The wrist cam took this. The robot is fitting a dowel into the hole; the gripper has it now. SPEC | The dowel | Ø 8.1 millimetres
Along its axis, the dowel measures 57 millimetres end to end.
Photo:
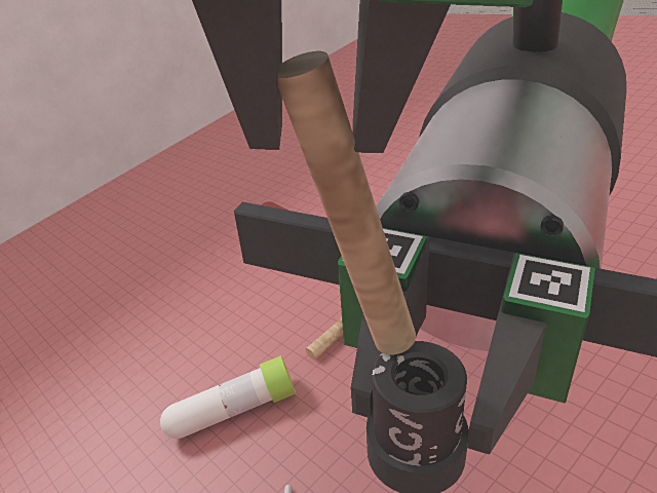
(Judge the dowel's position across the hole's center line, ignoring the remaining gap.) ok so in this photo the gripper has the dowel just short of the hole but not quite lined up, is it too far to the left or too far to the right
too far to the left
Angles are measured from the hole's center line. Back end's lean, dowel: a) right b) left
b
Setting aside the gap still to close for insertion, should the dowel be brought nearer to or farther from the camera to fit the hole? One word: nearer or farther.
nearer
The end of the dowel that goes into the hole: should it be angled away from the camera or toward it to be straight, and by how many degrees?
Toward the camera, 3°
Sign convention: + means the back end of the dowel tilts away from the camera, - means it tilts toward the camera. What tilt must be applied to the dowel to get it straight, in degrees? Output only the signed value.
+3
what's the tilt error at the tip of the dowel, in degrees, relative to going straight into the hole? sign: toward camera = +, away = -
-3°
